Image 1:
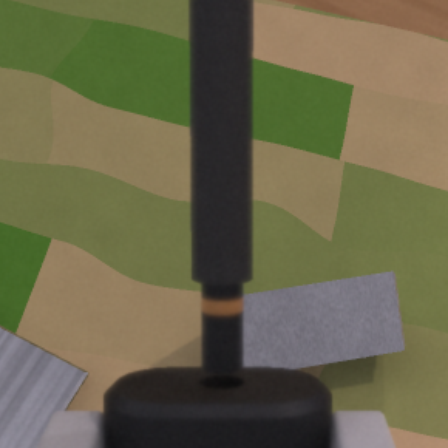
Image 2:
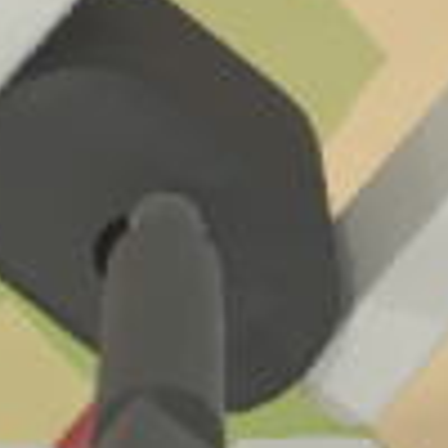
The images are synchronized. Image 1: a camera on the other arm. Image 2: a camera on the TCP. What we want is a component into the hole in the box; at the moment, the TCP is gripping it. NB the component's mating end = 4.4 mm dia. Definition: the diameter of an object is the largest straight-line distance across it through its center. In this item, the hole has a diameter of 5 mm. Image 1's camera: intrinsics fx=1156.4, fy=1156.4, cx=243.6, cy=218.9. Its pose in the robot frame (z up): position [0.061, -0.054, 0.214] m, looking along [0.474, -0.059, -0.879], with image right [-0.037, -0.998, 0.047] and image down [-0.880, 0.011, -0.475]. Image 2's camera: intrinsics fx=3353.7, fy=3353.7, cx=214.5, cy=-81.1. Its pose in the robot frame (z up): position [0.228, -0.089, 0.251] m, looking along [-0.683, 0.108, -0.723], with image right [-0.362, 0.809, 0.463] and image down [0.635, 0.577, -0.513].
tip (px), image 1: (222, 368)
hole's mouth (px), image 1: (221, 382)
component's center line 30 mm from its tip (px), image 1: (221, 86)
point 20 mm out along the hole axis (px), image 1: (221, 202)
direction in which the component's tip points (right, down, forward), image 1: [0.00, 0.98, 0.18]
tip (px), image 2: (165, 227)
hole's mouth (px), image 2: (135, 255)
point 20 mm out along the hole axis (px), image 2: (128, 357)
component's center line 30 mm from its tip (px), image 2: (160, 387)
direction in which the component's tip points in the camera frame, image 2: [0.00, -0.18, 0.98]
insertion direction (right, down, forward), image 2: [0.00, -0.18, 0.98]
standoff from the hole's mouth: 3 mm
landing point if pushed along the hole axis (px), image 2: (166, 215)
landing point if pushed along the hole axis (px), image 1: (222, 391)
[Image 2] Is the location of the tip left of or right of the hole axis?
right
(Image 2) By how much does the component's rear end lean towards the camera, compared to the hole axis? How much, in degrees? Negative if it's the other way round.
0
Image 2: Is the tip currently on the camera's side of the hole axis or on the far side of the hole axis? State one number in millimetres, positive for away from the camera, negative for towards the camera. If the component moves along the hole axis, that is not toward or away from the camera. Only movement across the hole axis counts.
-3
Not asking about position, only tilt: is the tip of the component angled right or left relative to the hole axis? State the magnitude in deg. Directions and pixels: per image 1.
0 degrees
